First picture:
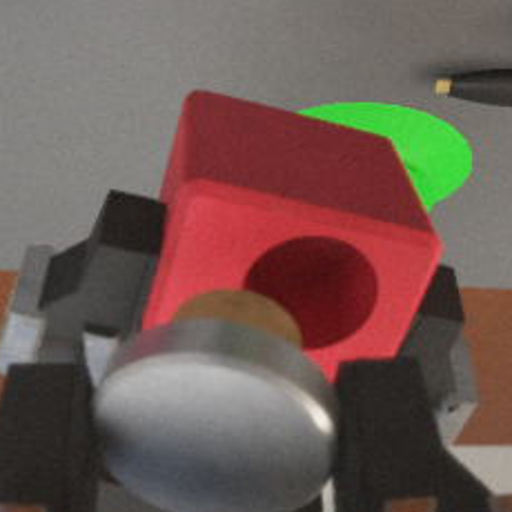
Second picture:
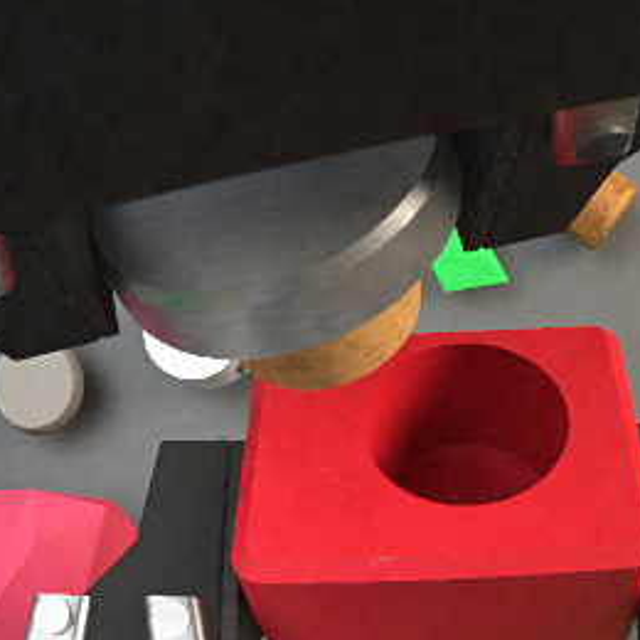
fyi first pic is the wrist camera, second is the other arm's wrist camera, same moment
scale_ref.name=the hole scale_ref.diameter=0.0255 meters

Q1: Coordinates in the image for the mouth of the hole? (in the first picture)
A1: (309, 295)
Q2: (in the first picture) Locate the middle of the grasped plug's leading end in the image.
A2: (233, 341)
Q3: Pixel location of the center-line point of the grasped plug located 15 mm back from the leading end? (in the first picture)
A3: (218, 409)
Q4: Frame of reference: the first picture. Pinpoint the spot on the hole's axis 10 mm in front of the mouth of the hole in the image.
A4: (315, 329)
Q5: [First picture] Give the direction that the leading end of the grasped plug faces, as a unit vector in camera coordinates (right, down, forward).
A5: [0.19, -0.58, 0.79]
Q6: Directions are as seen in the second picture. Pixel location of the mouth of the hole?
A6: (465, 419)
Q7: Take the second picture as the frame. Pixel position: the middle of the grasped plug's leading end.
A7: (323, 307)
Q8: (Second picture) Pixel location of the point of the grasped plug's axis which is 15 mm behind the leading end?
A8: (282, 212)
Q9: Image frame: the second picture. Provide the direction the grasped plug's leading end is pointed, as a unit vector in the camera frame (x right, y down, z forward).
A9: [0.19, 0.61, 0.77]
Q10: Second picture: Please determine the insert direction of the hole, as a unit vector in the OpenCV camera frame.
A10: [0.04, 0.71, 0.70]
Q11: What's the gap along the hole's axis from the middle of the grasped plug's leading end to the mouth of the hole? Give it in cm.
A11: 1.93 cm
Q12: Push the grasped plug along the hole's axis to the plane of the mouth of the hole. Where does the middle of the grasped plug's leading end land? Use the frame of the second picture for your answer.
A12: (342, 418)
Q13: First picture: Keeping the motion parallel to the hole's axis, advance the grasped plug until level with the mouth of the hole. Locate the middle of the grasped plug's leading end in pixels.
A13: (230, 275)
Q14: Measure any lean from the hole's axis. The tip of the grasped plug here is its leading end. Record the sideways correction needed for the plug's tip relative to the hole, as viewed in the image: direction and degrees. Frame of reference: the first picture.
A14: Left, 11°
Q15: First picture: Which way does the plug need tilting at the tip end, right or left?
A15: Left
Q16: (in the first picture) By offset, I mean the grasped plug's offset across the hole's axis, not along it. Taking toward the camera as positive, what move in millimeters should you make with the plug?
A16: -6.7 mm
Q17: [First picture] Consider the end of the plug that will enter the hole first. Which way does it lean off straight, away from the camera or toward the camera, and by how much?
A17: Toward the camera, 3°
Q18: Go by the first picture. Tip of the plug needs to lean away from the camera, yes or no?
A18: Yes
